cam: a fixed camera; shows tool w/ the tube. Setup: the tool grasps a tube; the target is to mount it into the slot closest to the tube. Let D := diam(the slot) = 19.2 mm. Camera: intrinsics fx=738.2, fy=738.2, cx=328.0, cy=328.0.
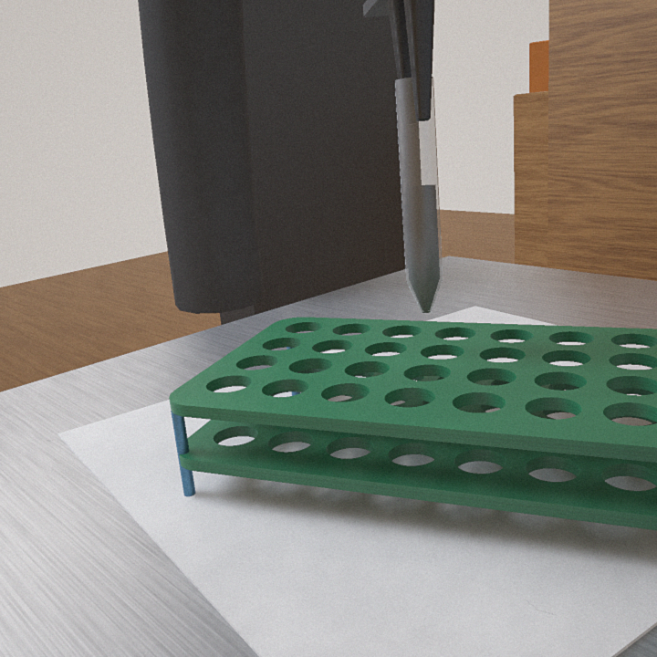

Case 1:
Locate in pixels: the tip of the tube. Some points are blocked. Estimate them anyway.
(426, 312)

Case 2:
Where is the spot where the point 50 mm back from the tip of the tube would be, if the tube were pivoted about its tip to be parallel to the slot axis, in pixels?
(420, 195)

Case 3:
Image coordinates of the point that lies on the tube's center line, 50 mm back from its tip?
(420, 194)

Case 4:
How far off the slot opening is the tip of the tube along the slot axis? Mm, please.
19 mm

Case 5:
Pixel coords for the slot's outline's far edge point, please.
(441, 344)

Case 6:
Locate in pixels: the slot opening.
(442, 351)

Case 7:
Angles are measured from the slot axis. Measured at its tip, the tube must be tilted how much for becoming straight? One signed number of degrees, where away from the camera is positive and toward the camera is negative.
+5°

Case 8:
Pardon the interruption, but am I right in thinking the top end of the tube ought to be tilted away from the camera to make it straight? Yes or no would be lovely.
No

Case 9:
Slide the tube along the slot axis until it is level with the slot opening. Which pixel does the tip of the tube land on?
(428, 353)

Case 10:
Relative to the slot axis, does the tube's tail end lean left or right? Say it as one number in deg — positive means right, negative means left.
0

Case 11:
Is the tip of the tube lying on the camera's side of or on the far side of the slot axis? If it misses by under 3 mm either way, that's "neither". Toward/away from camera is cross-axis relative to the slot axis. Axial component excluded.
neither

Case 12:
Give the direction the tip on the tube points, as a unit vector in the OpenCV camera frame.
[0.08, 0.97, 0.22]
